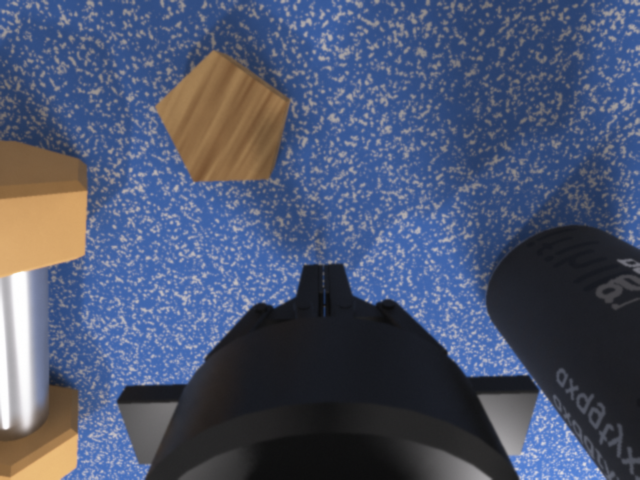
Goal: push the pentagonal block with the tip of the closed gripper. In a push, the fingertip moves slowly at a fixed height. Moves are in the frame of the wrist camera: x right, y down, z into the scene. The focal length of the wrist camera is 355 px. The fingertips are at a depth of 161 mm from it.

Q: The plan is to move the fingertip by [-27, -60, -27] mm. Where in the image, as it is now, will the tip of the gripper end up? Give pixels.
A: [254, 133]

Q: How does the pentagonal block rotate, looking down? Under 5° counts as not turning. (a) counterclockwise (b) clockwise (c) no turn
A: a

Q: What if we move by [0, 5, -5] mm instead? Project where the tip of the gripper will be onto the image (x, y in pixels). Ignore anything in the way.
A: [323, 296]

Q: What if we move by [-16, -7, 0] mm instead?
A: [288, 267]

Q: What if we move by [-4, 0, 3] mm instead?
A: [314, 282]
